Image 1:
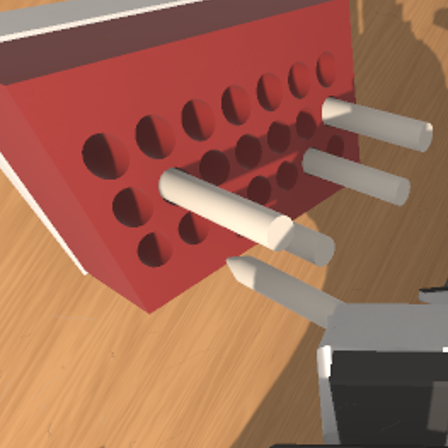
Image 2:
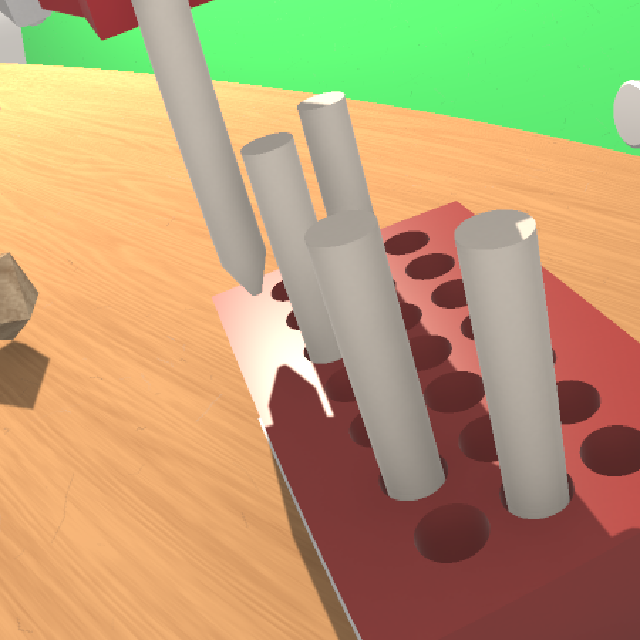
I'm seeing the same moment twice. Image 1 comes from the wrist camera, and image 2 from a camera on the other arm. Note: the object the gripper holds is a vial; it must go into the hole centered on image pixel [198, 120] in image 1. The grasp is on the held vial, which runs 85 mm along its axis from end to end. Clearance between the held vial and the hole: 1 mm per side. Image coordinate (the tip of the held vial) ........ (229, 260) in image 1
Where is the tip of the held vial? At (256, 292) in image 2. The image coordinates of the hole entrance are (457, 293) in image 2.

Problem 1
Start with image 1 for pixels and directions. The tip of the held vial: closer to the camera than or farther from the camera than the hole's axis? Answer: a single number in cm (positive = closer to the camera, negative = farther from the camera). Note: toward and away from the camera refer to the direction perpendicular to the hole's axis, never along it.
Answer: -1.87

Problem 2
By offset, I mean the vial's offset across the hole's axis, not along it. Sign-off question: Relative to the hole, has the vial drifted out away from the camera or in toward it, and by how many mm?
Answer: Out away from the camera, 18.7 mm

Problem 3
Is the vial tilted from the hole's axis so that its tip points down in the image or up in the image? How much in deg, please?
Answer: 0°
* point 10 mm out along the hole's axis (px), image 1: (219, 127)
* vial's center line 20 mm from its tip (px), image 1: (268, 281)
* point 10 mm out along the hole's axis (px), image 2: (449, 254)
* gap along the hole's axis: 1.14 cm
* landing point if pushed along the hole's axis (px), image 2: (272, 334)
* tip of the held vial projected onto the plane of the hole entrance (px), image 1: (208, 249)
